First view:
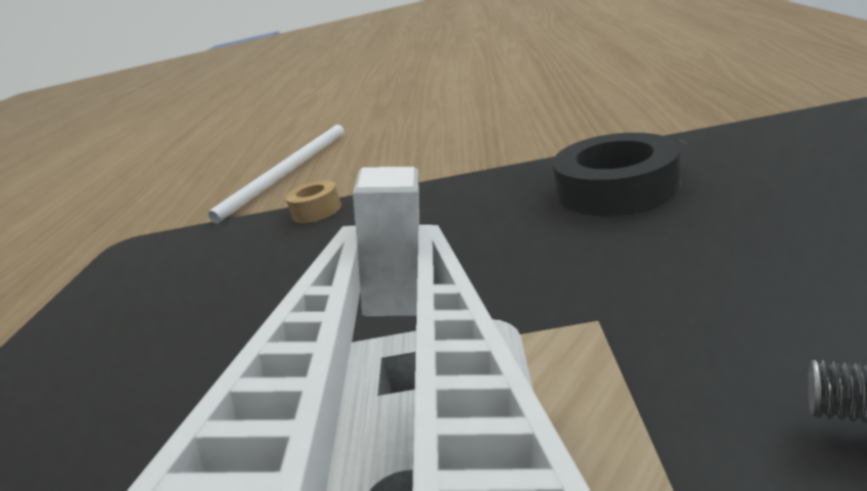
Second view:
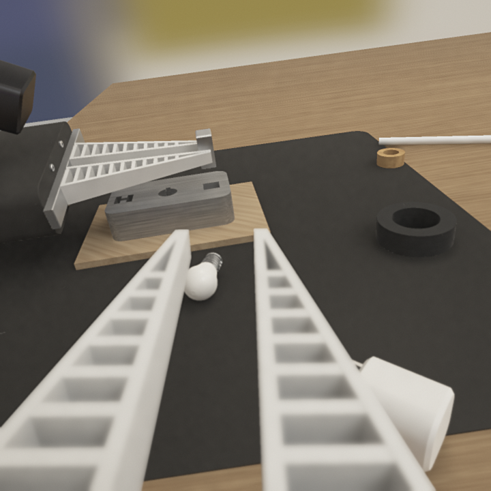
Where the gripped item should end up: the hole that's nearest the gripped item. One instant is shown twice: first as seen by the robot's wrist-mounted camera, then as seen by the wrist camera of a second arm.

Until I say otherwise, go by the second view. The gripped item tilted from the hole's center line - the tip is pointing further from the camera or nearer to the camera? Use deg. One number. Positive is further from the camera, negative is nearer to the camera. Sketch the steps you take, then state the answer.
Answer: If it were straight, the gripped item would be seen about 71° from end-on
It's seen about 60° from end-on
Its tail end leans 71 - 60 = 11° nearer to the camera, so its tip points further from the camera
Final answer: 11
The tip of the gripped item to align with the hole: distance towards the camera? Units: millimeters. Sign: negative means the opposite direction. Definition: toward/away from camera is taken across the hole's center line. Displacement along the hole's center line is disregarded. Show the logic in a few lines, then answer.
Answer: The second view: tip at (208, 164), hole at (211, 185)
The first view: tip at (392, 302), hole at (408, 370)
Let g be the gap along the axis, d the offset away from the second view's camera, and s the offset to the right in the second view
s ≈ 0.6 mm
In the second view it looks 15.8 mm out along the axis: 0.93 g + 0.37 d = 15.8
In the first view it looks 0.9 mm across the axis (right is positive): -0.98 d + 0.19 s = 0.9
Solving: g = 17.3 mm, d = -0.8 mm
Final answer: -0.8
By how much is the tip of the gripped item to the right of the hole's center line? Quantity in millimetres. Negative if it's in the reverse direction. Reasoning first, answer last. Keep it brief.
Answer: Tip at (208, 164), hole at (211, 185)
Gap along the axis ≈ 17.3 mm
Pushed straight in, it lands at (212, 185)
Its miss has a component of 0.8 px to the right
Scale that way ≈ 1.28 px/mm
Offset = 0.8 / 1.28 = 0.6 mm
Final answer: 0.6
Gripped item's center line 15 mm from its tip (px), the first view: (389, 235)
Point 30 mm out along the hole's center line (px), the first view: (372, 249)
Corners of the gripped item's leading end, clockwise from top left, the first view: (370, 289), (416, 289), (416, 315), (366, 316)
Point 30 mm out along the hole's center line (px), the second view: (205, 148)
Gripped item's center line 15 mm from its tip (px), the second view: (205, 147)
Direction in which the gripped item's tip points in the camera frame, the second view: [0.09, 0.74, 0.66]
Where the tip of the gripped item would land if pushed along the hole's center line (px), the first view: (411, 368)
